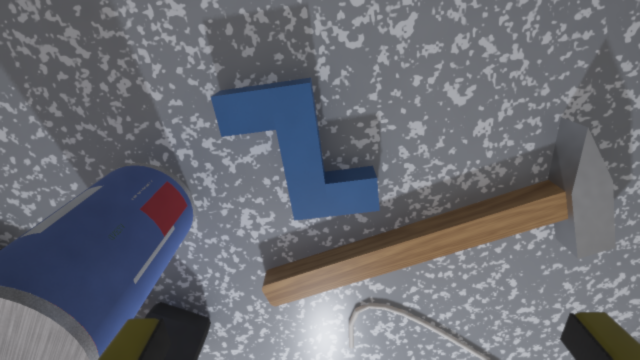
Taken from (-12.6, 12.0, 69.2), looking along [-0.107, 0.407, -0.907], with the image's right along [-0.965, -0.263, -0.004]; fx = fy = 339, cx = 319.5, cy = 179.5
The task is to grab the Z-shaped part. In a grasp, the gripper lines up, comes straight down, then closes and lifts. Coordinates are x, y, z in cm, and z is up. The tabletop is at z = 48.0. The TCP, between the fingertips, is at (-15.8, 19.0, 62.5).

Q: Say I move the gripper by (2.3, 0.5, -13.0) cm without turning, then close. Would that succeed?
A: Yes
